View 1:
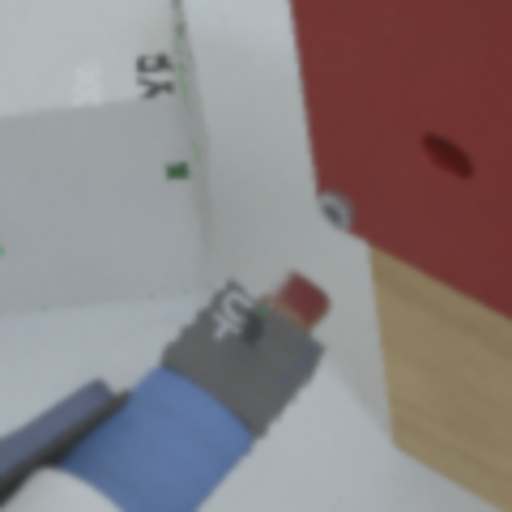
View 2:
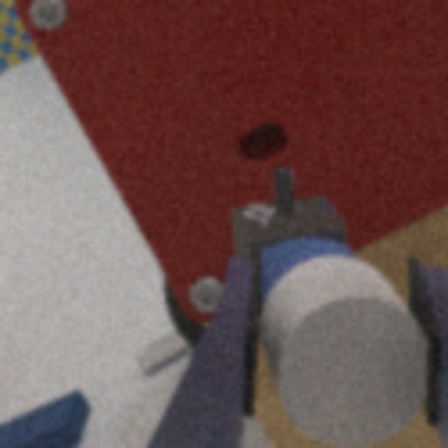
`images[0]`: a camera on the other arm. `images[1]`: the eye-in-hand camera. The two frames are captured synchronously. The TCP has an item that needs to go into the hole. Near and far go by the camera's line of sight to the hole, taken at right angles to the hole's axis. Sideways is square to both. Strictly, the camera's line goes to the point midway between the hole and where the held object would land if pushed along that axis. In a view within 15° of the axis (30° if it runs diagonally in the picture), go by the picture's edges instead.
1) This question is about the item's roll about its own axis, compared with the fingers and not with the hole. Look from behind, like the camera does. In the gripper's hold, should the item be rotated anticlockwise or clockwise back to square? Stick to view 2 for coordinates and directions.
It should be rotated clockwise by 7 degrees.
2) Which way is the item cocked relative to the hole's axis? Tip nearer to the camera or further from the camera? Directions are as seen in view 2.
further
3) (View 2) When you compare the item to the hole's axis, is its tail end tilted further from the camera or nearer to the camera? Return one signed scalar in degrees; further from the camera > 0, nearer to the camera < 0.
-4
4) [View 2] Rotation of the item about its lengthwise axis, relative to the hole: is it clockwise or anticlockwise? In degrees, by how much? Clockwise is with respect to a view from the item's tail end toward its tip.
clockwise, 22°
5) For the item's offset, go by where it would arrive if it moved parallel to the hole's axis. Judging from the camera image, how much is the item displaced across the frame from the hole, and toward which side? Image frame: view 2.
1.2 mm toward the right
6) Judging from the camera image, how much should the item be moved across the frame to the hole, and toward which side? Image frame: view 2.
1.2 mm toward the left
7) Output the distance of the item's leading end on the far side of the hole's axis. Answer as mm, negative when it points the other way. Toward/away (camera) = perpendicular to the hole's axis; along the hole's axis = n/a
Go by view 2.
2.3
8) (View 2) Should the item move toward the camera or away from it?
toward
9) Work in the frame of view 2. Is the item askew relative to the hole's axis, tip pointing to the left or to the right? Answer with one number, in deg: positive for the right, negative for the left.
-8
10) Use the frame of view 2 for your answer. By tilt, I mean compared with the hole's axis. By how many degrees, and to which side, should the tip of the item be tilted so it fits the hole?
8° to the right
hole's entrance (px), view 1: x=446, y=157
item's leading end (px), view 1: x=306, y=290
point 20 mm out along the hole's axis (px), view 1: x=339, y=245
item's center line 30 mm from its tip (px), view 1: x=155, y=459
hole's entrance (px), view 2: x=262, y=143
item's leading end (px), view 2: x=274, y=216
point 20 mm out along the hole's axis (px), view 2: x=264, y=186
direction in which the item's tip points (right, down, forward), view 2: [-0.10, -0.06, 0.99]
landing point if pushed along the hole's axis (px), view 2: x=270, y=156
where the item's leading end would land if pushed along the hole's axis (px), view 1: x=447, y=173
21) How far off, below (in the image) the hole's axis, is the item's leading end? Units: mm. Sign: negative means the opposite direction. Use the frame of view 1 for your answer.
1.7
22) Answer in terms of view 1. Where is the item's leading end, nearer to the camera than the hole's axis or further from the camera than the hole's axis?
further
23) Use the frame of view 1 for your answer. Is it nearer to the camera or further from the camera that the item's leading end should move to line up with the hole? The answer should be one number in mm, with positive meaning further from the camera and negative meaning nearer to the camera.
-2.0
